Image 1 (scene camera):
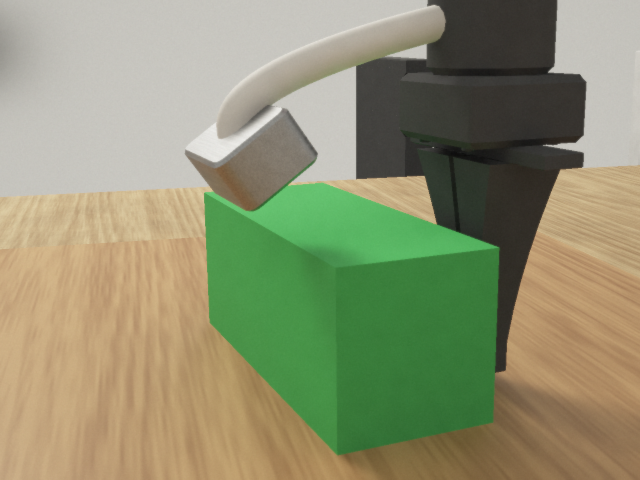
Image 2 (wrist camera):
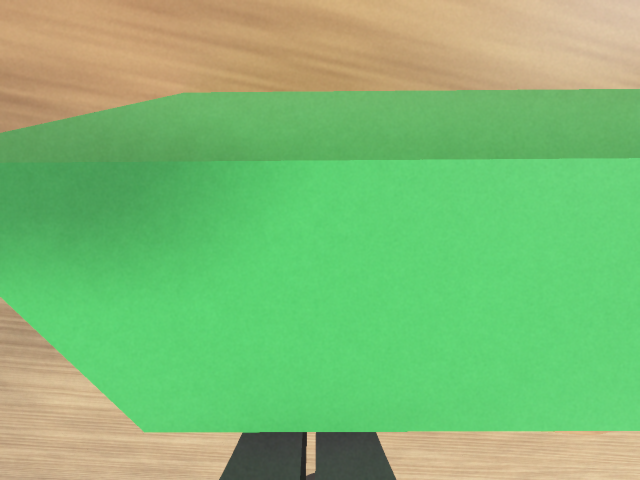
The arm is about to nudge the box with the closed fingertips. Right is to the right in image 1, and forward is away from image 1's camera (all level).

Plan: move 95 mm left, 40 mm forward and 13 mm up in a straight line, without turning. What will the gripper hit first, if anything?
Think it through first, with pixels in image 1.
Path of the gripper's tip: (480, 367) to (272, 313)
Height above the table: 5 mm to 19 mm
After 10 mm, a finger hits the box at (436, 224).
Answer: The box
